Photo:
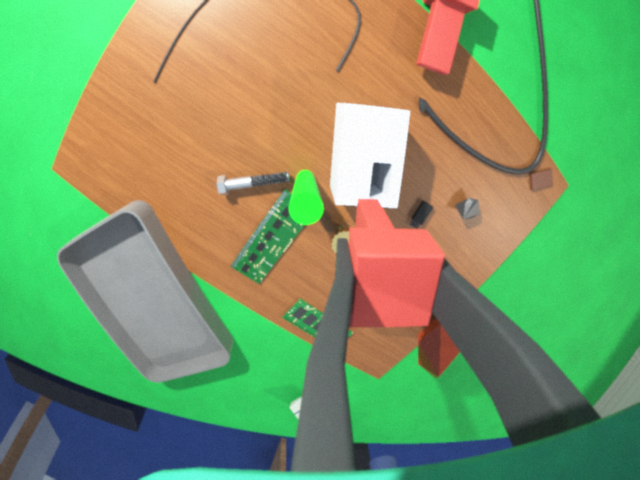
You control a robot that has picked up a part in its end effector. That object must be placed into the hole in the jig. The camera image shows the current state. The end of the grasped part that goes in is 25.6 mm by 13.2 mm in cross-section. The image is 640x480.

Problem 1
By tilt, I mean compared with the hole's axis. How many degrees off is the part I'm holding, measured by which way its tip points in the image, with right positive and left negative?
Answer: 2°
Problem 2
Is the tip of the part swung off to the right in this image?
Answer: Yes.
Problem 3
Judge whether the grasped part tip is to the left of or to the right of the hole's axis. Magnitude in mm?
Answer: left, 16.3 mm
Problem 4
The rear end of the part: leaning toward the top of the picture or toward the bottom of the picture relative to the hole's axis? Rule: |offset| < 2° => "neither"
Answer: neither
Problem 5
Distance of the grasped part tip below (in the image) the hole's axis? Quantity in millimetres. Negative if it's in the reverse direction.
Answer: 15.4
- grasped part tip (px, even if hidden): (366, 216)
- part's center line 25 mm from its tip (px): (372, 232)
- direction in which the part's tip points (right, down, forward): [-0.04, -0.43, 0.90]
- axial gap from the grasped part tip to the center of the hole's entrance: 34.1 mm
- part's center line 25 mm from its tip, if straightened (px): (373, 231)
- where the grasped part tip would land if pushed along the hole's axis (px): (357, 201)
